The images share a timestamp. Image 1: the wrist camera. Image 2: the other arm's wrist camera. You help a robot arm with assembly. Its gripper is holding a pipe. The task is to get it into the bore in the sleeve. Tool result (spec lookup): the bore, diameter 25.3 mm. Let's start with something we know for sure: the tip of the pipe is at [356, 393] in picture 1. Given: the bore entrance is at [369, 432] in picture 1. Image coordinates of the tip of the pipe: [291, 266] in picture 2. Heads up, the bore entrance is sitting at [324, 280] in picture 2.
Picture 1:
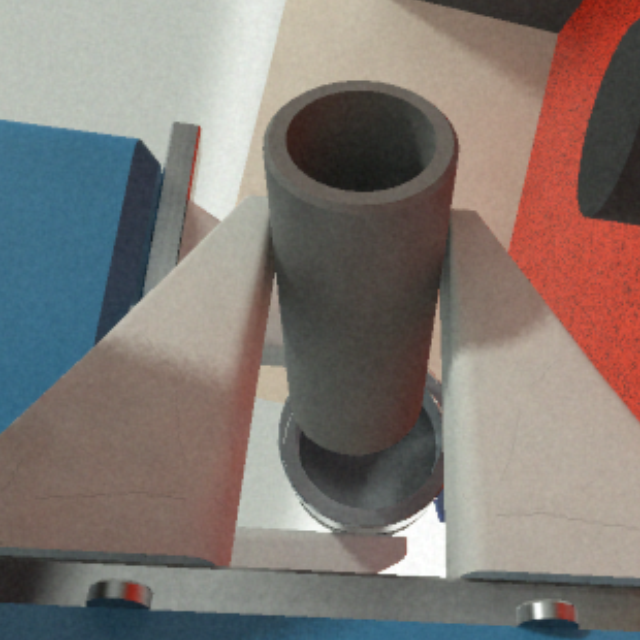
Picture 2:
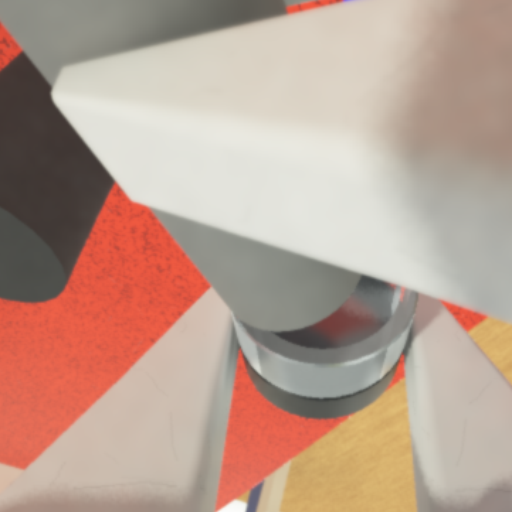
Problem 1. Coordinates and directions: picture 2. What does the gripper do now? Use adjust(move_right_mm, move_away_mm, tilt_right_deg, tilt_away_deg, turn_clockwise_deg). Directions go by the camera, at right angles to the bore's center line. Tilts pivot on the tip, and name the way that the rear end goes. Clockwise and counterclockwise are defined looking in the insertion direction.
adjust(5.0, 2.2, 16, 0, 0)
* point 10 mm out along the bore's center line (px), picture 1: [370, 419]
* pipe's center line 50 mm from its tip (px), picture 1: [360, 177]
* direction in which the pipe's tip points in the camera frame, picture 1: [-0.04, 0.65, 0.76]
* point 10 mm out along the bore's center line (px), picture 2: [325, 241]
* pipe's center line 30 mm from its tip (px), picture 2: [201, 98]
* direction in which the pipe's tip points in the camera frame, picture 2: [0.22, 0.49, 0.84]
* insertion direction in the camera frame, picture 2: [-0.05, 0.51, 0.86]
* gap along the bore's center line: 7.0 mm
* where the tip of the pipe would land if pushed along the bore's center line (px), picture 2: [293, 291]
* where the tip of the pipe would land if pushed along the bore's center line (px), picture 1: [356, 403]

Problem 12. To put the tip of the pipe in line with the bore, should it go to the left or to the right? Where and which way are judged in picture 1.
right

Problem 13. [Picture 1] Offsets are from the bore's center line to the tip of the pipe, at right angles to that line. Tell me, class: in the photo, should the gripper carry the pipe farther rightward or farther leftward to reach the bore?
It should carry it farther rightward.
